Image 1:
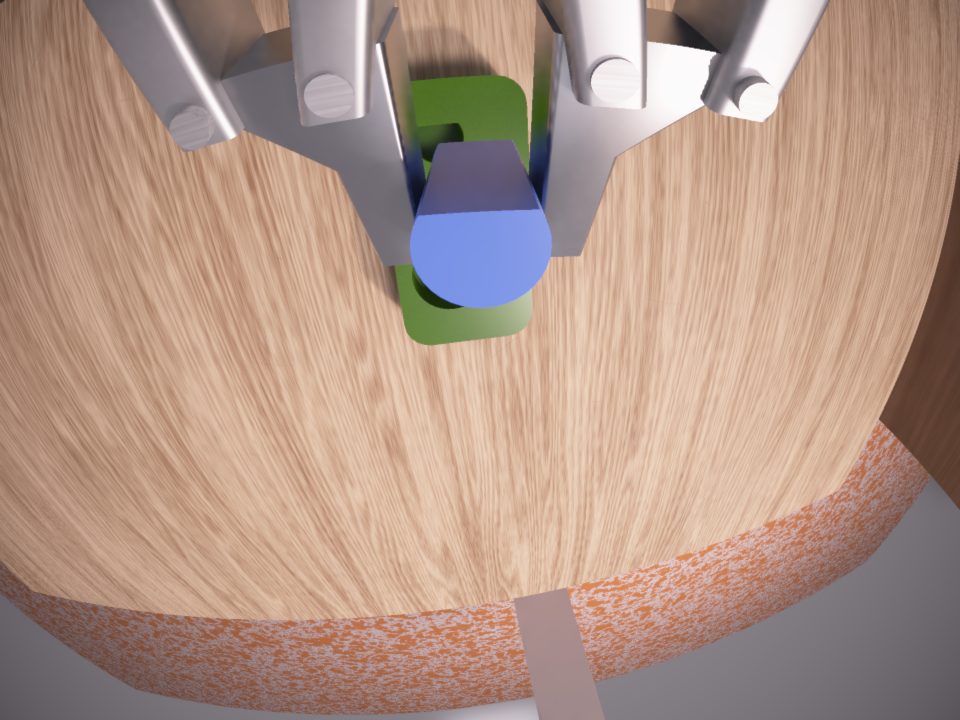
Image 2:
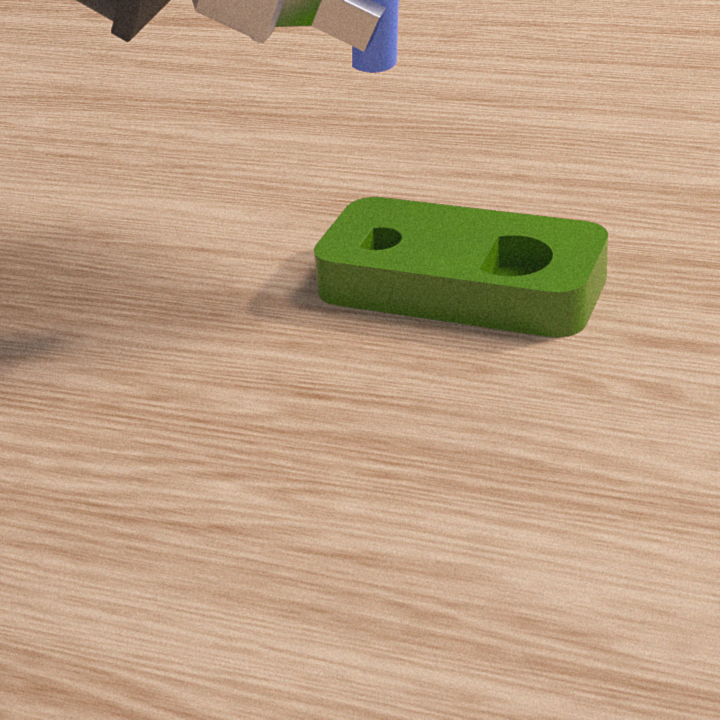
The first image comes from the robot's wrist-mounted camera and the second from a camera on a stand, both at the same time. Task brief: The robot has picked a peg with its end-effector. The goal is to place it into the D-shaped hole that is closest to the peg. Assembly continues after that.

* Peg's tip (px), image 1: (476, 164)
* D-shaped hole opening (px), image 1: (438, 138)
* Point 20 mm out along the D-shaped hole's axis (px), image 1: (441, 143)
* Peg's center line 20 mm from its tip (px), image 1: (478, 204)
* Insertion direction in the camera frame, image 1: [-0.14, -0.54, 0.83]
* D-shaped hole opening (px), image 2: (378, 238)
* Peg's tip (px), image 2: (372, 59)
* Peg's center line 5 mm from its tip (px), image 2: (372, 45)
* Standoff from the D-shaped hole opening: 59.6 mm
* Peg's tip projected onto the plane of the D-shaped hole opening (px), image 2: (384, 233)
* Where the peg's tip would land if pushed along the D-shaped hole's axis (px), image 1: (450, 139)
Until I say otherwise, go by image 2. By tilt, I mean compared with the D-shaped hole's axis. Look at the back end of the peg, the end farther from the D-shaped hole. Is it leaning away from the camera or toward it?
Toward it
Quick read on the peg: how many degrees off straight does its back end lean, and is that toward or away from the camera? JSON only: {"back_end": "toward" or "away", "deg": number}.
{"back_end": "toward", "deg": 9}
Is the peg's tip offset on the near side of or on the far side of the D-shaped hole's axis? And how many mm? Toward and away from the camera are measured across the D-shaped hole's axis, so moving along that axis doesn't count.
3.2 mm to the far side
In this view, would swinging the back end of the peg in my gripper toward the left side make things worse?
No
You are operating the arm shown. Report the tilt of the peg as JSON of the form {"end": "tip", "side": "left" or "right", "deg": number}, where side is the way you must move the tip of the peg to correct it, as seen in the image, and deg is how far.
{"end": "tip", "side": "right", "deg": 4}
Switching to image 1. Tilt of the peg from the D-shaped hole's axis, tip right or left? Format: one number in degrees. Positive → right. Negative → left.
6
